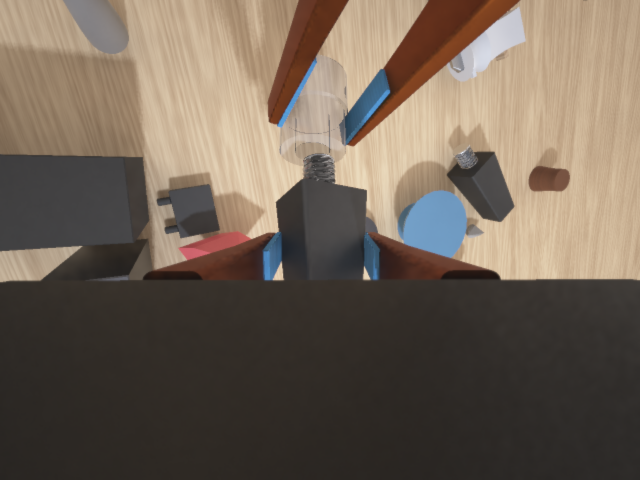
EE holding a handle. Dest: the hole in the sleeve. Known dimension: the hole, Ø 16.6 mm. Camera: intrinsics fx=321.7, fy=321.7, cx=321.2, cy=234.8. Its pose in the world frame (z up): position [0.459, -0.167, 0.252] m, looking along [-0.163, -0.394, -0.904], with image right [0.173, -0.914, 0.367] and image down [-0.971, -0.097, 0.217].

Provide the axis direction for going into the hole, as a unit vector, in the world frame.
[0.90, 0.00, -0.43]
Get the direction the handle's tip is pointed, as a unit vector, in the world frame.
[0.90, 0.03, -0.44]
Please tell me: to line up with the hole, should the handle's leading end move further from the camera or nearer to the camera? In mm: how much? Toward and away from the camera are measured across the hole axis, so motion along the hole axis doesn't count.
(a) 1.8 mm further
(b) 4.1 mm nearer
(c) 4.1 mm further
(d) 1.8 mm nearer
b
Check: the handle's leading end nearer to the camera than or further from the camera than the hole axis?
Further
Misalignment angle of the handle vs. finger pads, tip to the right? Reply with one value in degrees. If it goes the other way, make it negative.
-2
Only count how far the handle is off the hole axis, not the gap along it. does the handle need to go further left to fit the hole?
yes
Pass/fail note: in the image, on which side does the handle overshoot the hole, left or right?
Right
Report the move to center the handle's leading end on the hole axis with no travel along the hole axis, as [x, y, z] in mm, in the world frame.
[1.1, 4.3, 2.3]
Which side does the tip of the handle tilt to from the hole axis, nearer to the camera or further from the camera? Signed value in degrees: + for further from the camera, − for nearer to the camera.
0
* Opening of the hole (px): (312, 152)
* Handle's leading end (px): (318, 160)
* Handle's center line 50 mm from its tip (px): (321, 262)
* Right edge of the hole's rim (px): (329, 152)
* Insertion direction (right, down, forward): [0.00, -0.97, 0.24]
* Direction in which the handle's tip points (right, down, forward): [-0.03, -0.97, 0.24]
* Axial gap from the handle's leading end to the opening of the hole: 2.3 mm
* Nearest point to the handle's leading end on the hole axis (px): (312, 156)
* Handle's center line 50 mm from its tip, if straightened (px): (318, 262)
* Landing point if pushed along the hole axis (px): (318, 156)
